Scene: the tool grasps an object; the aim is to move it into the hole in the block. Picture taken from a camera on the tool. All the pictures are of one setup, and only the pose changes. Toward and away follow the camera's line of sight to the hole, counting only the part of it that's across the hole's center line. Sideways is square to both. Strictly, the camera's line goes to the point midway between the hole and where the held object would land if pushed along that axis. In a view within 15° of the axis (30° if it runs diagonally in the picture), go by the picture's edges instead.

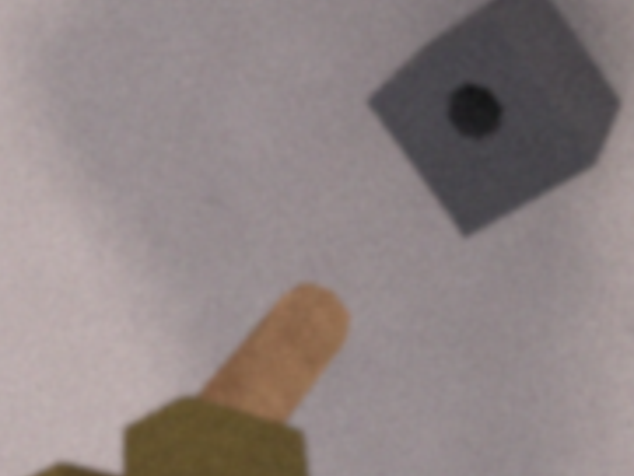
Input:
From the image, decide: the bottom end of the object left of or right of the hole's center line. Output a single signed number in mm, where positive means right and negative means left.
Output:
0.0

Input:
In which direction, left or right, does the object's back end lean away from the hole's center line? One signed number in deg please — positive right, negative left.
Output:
0

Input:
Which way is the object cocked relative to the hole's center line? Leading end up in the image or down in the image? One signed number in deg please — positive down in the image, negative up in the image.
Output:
0

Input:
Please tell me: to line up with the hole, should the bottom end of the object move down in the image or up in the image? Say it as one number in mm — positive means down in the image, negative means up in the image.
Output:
0.0
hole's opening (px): (474, 111)
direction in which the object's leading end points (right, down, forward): [0.48, -0.46, 0.75]

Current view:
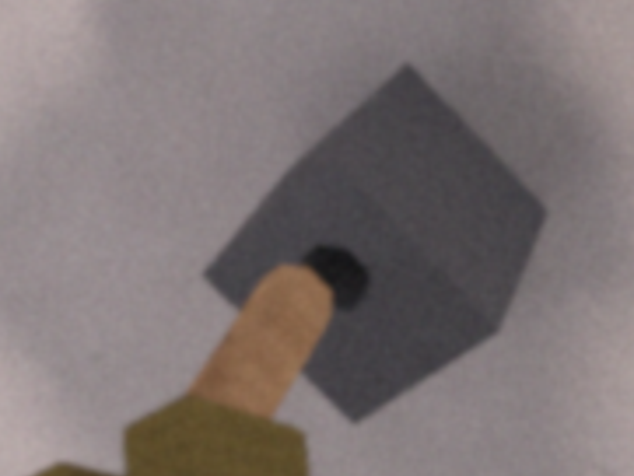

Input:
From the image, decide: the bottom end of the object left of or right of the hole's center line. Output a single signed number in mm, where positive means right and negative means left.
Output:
-2.1

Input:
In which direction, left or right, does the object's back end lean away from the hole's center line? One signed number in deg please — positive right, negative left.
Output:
2

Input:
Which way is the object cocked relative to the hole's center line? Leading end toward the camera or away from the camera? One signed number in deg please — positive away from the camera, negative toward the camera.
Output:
2

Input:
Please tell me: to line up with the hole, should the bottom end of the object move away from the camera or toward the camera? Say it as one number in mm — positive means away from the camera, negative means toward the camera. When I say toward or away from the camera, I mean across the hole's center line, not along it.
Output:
3.8
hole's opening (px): (334, 278)
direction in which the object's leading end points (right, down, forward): [0.41, -0.52, 0.75]

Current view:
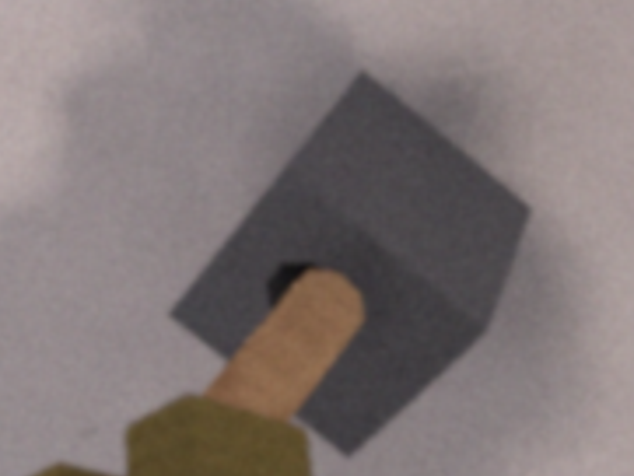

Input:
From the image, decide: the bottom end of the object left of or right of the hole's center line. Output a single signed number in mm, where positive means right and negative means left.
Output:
2.2

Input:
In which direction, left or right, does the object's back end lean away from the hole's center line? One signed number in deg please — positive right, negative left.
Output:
-5

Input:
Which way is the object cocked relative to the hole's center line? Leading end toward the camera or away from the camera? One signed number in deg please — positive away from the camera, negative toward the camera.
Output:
-4

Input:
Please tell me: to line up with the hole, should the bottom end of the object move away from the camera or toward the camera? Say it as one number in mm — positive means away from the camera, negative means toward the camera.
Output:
2.5
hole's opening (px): (305, 298)
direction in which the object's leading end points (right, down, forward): [0.51, -0.50, 0.70]

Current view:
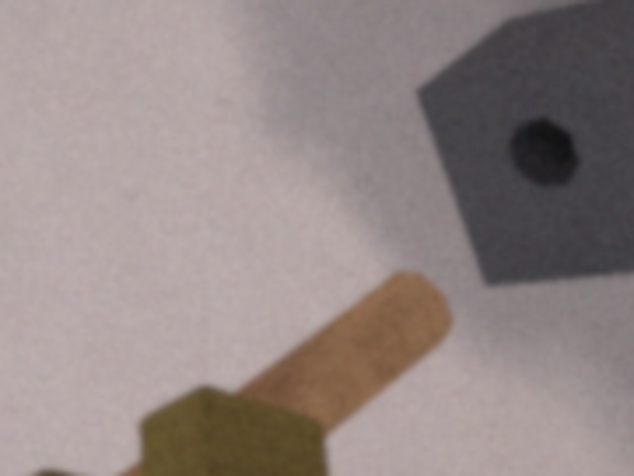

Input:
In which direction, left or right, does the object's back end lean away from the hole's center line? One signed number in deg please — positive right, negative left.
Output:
-7

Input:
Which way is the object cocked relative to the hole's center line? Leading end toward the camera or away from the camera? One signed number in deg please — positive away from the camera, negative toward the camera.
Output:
-10

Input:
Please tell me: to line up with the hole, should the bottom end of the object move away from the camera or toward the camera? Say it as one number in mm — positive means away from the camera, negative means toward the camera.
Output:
-2.2
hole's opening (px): (543, 153)
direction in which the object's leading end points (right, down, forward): [0.75, -0.48, 0.46]

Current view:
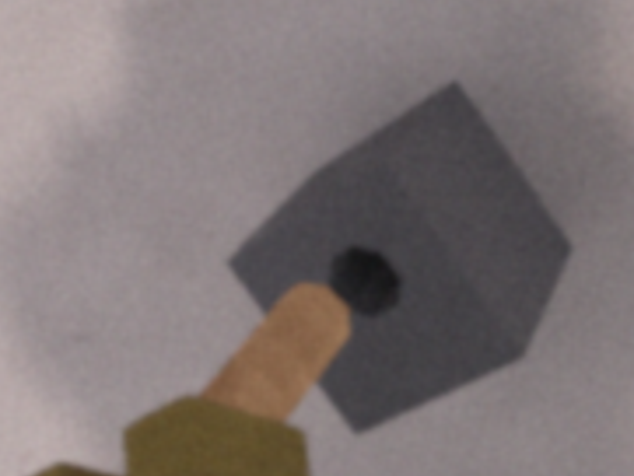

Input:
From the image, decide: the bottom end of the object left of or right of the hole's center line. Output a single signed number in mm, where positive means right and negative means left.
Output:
-1.8

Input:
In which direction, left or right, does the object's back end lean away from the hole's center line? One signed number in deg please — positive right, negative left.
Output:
0

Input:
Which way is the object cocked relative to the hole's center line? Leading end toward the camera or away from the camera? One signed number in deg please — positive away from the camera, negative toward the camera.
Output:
0

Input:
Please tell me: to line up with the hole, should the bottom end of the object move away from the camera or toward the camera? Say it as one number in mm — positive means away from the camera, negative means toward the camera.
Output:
0.4
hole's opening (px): (363, 282)
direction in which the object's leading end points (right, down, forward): [0.48, -0.46, 0.75]

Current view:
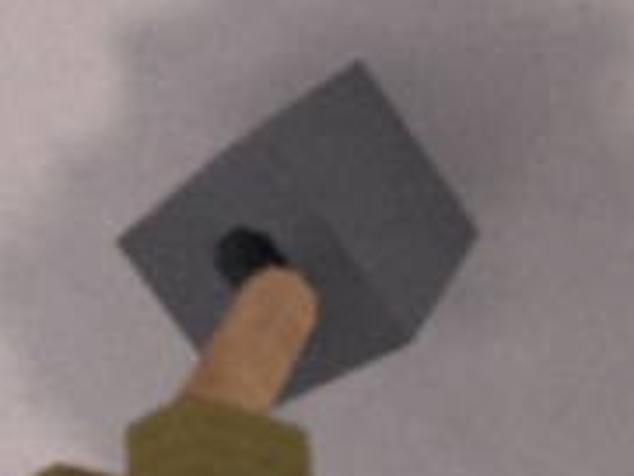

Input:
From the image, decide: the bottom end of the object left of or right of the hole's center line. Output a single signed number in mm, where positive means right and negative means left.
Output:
4.8

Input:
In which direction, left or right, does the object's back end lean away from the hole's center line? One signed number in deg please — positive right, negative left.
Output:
7
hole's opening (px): (250, 263)
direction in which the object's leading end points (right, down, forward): [0.37, -0.51, 0.78]

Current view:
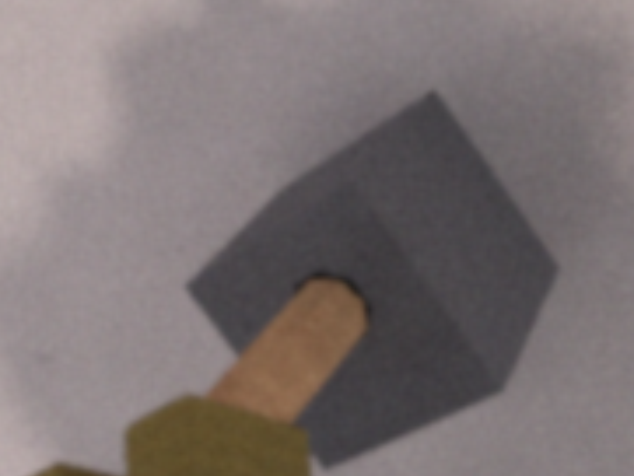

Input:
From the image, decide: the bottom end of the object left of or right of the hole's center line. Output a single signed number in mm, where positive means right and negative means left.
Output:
0.2

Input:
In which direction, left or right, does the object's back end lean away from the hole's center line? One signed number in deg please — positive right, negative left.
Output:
-2

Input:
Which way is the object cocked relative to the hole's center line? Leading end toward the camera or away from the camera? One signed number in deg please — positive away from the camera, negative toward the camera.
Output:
-3
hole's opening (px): (331, 309)
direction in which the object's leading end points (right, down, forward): [0.52, -0.47, 0.71]

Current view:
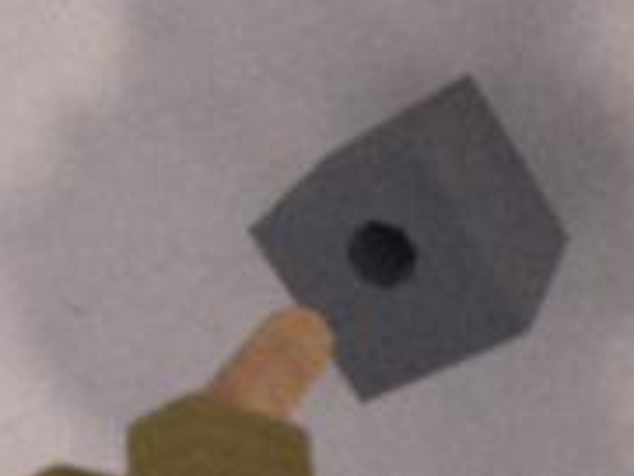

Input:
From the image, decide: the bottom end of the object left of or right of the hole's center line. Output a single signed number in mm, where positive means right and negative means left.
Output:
-1.5

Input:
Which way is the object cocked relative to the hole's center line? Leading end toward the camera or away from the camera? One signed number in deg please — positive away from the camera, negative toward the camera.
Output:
3

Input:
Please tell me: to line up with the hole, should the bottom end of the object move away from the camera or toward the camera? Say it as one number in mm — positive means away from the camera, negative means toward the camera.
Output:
-2.7
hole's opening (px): (381, 255)
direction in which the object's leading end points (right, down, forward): [0.44, -0.39, 0.81]
